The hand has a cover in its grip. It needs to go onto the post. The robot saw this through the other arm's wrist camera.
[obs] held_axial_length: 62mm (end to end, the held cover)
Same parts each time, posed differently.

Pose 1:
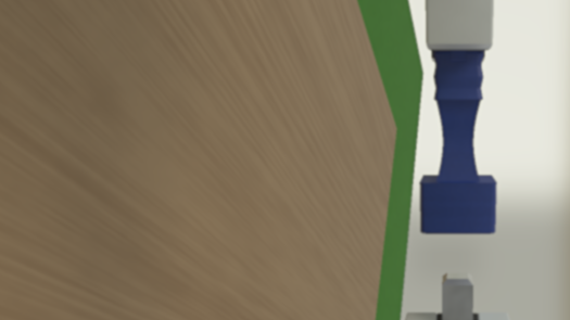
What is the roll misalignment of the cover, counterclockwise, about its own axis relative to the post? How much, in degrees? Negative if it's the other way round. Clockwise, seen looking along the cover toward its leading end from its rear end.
0.0

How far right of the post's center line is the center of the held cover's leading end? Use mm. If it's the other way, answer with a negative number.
0.0

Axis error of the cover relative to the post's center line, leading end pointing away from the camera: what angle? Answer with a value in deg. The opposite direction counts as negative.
0.0

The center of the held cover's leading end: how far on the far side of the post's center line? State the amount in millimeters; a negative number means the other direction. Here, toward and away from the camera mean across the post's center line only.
0.0

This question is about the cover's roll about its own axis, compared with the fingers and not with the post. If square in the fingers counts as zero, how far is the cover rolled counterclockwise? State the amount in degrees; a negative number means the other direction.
0.0

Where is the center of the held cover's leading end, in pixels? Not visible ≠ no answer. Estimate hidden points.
(457, 226)

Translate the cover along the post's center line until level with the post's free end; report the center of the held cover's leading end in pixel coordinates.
(457, 275)

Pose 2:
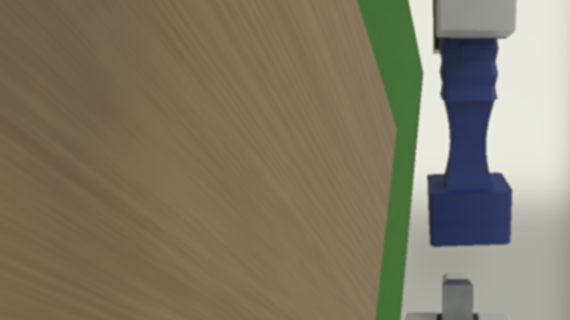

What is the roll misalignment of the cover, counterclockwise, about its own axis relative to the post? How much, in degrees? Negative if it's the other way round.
3.4

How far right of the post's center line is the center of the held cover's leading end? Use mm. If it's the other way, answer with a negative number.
2.0

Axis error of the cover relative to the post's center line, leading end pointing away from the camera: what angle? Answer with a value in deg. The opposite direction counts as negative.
7.1

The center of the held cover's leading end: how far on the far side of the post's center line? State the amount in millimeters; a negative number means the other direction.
-8.2

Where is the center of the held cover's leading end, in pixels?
(467, 232)

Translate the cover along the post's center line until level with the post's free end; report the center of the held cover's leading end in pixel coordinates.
(466, 287)

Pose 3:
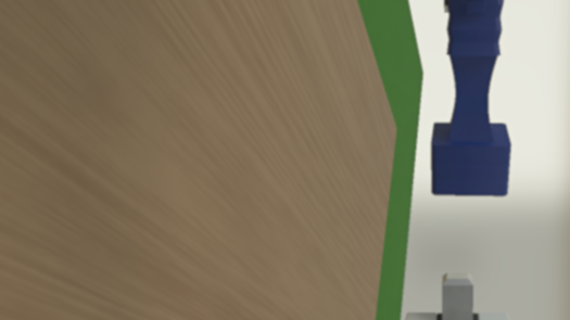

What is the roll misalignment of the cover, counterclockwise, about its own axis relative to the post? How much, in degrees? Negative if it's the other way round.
-0.5

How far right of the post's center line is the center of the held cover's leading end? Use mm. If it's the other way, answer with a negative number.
2.3

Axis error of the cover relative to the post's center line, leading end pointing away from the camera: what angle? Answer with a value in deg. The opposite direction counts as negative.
15.4

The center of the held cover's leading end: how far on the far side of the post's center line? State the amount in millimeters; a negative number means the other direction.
0.2

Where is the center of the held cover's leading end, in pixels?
(468, 181)

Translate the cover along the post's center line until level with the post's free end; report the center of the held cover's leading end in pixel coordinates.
(468, 275)

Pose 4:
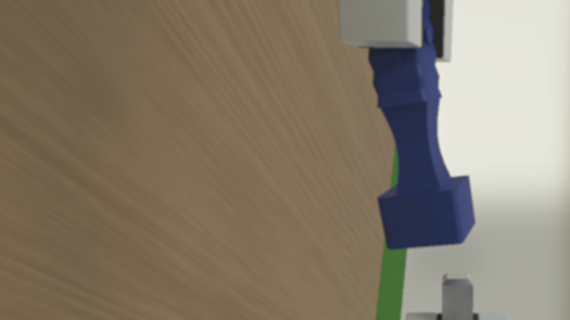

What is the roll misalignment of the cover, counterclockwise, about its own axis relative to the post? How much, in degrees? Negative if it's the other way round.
-11.9

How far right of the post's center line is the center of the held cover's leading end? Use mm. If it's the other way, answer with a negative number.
-5.0

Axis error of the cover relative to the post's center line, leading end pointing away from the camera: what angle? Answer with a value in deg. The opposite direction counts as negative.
2.2

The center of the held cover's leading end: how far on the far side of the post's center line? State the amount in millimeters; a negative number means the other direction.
-7.5

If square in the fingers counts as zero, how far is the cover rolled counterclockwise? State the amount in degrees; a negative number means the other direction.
-0.3

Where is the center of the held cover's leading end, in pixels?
(433, 236)

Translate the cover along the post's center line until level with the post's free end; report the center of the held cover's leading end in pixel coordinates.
(433, 286)

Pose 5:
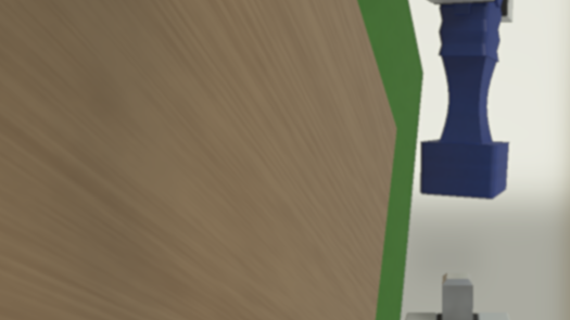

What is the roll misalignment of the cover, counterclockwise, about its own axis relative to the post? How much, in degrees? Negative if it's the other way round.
-15.6

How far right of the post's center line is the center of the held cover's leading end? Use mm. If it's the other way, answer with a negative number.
1.4

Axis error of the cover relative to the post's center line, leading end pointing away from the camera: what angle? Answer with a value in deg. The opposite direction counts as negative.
0.1

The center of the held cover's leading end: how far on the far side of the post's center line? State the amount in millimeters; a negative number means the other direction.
-0.8

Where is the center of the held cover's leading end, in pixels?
(464, 192)

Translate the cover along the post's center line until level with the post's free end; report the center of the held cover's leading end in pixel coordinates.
(464, 276)
